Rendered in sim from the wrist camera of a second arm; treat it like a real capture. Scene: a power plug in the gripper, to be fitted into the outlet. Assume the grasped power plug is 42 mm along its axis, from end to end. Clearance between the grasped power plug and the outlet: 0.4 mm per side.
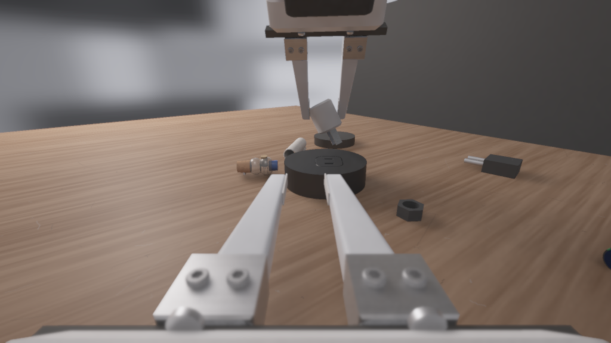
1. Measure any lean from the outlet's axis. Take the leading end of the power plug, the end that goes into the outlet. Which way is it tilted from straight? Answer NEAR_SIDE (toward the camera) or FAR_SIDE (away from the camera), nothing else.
NEAR_SIDE

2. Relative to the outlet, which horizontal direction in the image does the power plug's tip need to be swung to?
Left

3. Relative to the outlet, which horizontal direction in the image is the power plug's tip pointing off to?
Right

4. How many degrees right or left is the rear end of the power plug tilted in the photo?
27° left.

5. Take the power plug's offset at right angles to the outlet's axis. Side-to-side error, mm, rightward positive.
7.4 mm

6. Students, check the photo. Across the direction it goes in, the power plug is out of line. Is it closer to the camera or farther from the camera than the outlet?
Farther

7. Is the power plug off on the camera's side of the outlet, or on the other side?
the other side
